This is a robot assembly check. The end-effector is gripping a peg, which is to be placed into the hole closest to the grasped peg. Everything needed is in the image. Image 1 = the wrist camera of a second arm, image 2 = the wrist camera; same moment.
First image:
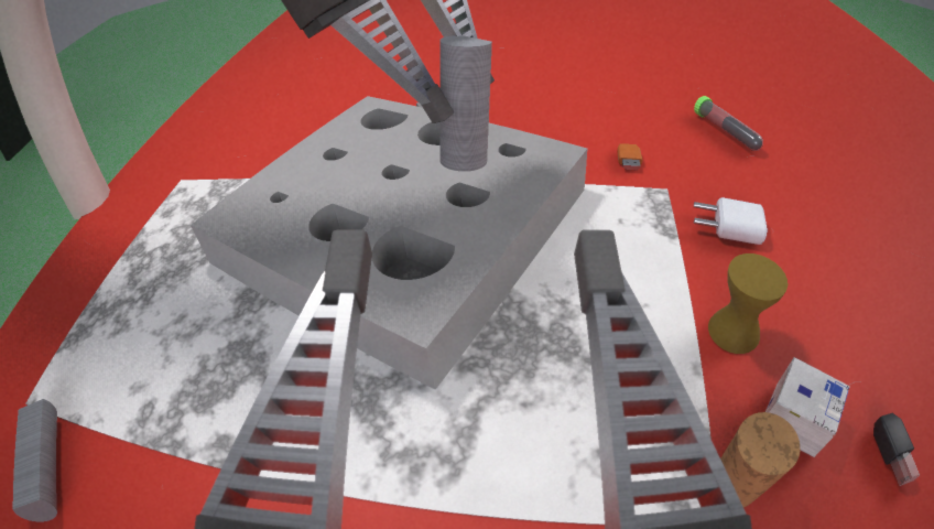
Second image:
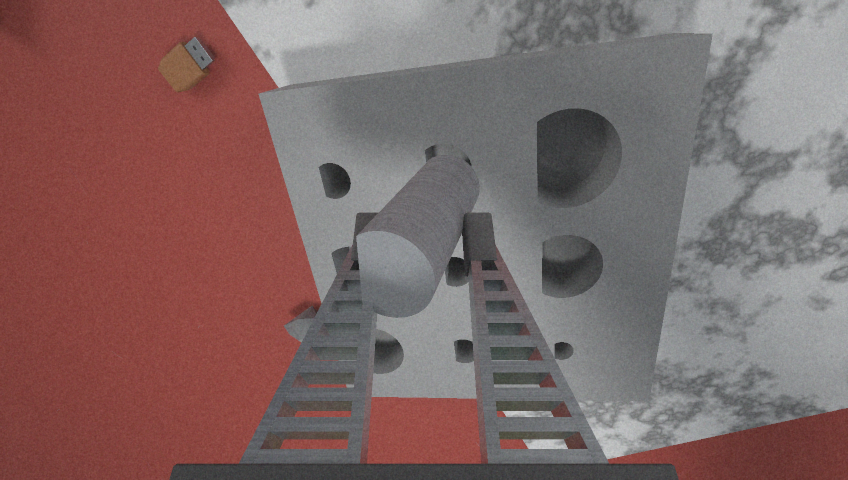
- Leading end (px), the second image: (447, 186)
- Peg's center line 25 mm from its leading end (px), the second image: (432, 208)
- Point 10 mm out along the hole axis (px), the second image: (441, 178)
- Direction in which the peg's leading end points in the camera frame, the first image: [-0.03, 0.79, 0.61]
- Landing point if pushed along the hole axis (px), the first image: (467, 198)
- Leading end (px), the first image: (463, 160)
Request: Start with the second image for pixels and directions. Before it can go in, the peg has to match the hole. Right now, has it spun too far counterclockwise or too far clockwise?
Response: clockwise
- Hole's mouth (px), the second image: (443, 171)
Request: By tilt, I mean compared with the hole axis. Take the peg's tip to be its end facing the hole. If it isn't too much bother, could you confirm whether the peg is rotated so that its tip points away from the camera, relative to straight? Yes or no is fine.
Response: No
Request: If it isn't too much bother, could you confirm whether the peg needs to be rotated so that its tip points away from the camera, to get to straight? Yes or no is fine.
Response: Yes
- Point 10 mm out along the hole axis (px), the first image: (466, 181)
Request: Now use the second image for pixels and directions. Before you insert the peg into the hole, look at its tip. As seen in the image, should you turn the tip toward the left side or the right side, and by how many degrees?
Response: The left side, 8.2 degrees
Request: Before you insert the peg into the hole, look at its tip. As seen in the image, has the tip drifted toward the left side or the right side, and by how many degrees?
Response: The right side, 8.2 degrees
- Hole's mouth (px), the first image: (467, 193)
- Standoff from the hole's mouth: 28.6 mm
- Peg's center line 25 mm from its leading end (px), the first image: (464, 122)
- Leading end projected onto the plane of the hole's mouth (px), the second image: (452, 167)
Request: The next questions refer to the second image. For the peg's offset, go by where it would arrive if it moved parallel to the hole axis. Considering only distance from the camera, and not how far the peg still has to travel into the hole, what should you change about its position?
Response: Move it farther from the camera
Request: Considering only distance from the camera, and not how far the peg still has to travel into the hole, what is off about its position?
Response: It is too close to the camera
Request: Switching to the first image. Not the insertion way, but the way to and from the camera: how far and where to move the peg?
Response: 4.8 mm farther from the camera
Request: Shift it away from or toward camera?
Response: Away
